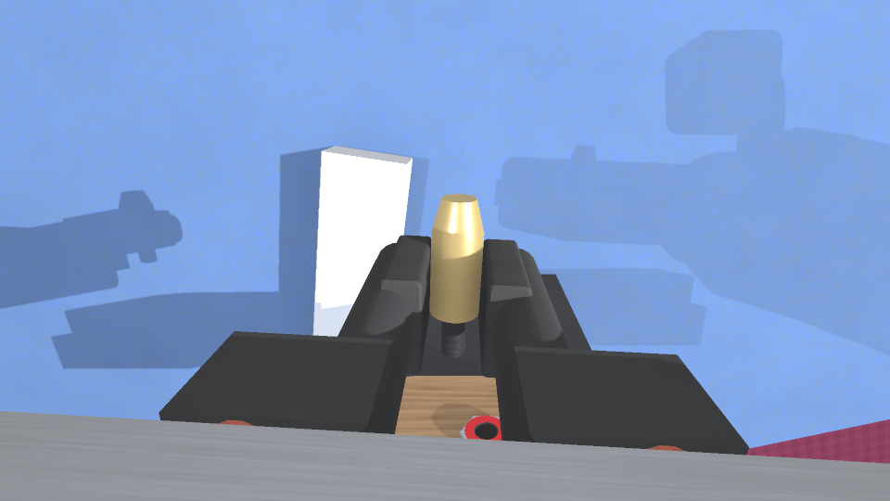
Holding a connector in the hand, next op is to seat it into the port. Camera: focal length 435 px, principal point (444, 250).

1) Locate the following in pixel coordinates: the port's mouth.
(486, 430)

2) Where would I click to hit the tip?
(452, 353)

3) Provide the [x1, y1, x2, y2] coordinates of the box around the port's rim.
[474, 422, 498, 439]

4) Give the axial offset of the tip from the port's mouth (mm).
20 mm

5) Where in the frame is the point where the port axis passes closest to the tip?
(485, 357)

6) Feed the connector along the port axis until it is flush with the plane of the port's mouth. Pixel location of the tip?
(454, 425)

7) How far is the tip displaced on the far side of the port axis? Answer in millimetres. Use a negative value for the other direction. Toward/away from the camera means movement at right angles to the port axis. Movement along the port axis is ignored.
2

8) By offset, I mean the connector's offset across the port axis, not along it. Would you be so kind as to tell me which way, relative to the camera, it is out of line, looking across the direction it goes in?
Away from the camera

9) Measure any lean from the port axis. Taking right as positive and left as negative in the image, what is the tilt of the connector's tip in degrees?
-4°

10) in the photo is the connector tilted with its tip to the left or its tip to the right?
left
